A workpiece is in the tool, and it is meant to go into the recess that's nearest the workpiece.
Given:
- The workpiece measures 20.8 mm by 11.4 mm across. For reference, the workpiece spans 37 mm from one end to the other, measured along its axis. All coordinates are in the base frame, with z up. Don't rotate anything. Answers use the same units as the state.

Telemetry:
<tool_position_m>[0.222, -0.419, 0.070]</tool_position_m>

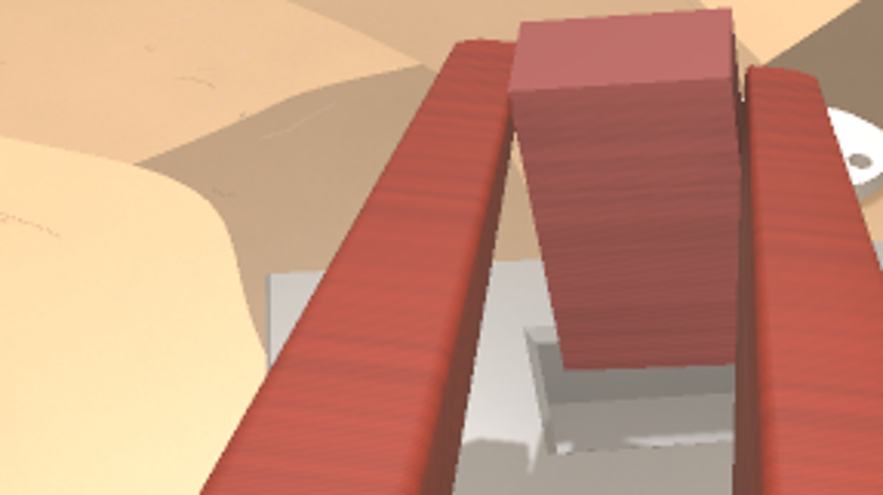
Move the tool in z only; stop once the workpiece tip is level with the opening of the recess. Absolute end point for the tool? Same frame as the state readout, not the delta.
[0.222, -0.419, 0.066]
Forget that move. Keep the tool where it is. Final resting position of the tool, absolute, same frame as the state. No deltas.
[0.222, -0.419, 0.070]
